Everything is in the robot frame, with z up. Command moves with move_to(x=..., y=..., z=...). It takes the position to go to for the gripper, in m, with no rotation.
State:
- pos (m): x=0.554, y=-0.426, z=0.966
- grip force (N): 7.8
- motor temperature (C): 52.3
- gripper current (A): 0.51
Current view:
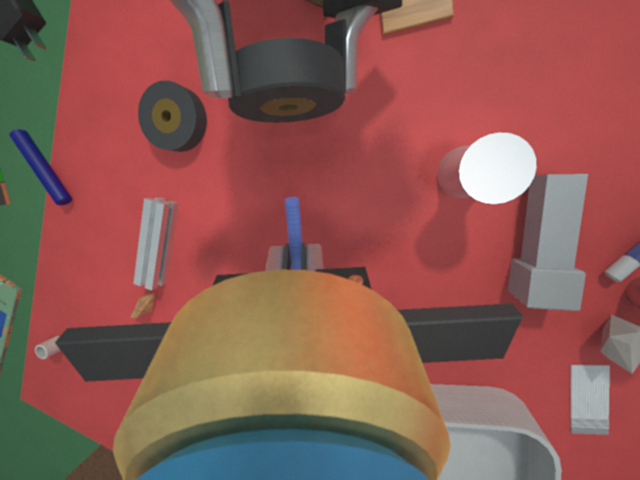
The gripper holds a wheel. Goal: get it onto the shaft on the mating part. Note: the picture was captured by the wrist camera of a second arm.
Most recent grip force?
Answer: 7.8 N
